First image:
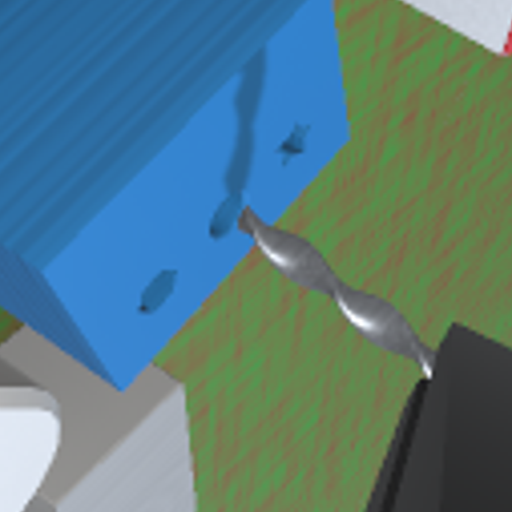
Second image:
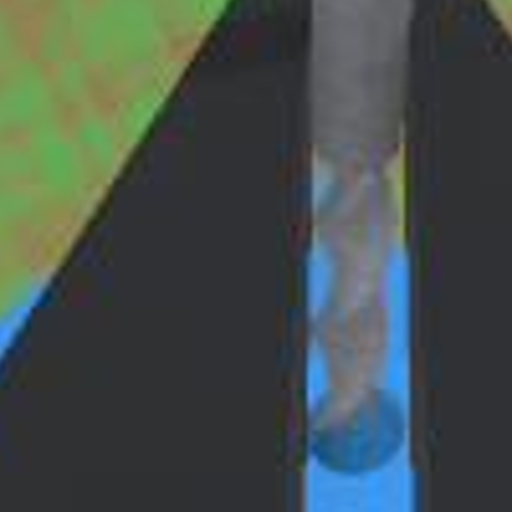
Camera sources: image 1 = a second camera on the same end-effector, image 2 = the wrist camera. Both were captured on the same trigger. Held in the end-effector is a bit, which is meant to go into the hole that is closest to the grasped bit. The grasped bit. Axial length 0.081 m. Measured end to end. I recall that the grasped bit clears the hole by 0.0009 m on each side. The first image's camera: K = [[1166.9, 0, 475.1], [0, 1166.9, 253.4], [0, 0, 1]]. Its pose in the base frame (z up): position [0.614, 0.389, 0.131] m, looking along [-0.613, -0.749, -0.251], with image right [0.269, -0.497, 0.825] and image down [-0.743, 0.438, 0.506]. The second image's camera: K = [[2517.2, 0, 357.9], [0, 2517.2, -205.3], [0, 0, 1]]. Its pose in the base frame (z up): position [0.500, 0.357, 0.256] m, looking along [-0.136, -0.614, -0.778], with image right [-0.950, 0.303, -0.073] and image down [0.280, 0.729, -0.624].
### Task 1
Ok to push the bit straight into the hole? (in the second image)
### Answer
No. Swing the bit's tail end 6° to the left, pivoting on its leading end. Then slide it straight in.
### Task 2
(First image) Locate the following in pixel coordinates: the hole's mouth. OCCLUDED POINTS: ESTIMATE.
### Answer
x=228, y=214
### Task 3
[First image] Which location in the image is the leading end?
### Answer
x=244, y=218
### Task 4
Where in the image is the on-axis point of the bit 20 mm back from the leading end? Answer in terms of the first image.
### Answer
x=334, y=287
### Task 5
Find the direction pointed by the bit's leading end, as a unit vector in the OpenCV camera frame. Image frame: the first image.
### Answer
[-0.79, -0.58, 0.19]
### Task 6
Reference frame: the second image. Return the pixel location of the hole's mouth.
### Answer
x=353, y=425
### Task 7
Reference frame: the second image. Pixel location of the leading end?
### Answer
x=343, y=407
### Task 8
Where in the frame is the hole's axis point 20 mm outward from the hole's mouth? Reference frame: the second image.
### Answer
x=335, y=323
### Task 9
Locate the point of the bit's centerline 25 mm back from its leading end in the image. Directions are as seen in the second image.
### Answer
x=349, y=267
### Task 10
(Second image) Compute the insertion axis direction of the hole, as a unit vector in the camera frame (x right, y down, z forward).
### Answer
[0.07, 0.62, 0.78]
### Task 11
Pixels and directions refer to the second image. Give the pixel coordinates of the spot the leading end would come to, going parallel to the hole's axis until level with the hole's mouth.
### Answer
x=345, y=420
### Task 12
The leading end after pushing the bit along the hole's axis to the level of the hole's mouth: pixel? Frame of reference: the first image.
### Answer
x=231, y=210
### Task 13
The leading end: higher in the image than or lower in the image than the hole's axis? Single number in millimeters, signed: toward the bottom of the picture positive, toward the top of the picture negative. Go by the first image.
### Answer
-0.9
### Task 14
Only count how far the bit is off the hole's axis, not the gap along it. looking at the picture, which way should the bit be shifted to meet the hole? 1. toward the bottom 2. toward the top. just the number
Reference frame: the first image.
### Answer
1
